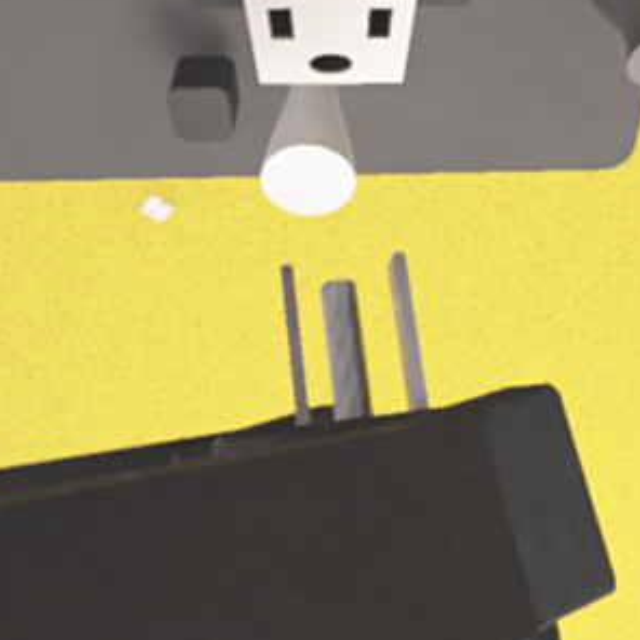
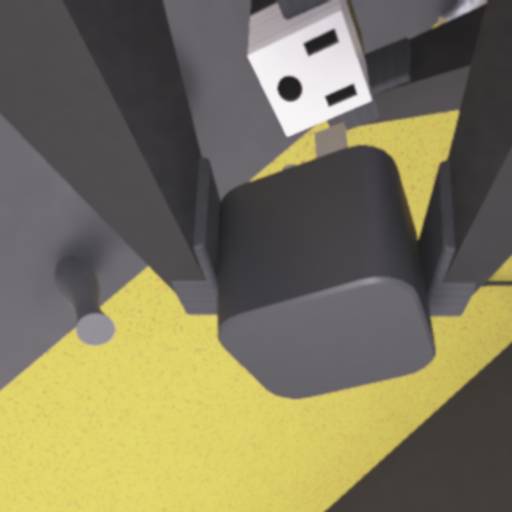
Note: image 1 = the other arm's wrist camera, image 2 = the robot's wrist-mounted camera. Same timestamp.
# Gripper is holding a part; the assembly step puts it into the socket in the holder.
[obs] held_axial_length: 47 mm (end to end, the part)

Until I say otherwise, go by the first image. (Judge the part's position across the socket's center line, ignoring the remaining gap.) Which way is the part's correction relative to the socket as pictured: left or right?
Left
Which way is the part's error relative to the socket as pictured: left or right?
Right
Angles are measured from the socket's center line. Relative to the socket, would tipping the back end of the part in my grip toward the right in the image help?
No
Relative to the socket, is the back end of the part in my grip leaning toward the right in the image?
Yes
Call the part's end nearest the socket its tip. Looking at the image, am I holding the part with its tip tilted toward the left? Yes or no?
Yes
